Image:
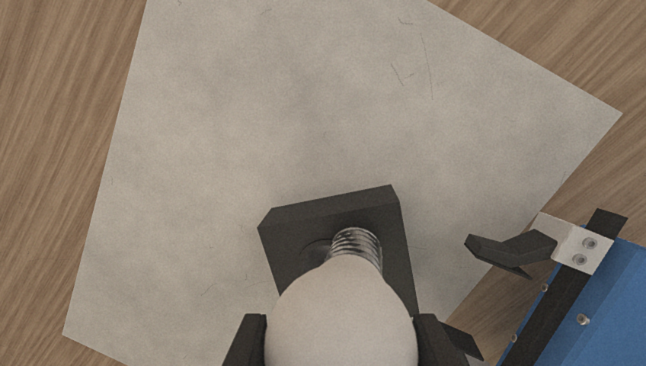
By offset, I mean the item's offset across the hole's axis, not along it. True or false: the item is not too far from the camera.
True
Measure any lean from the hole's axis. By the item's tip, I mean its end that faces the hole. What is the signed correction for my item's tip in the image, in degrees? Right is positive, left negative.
-7°
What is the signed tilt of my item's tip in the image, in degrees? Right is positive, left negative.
7°
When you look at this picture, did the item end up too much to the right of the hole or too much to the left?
right
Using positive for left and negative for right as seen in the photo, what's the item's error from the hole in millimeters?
-13.7 mm
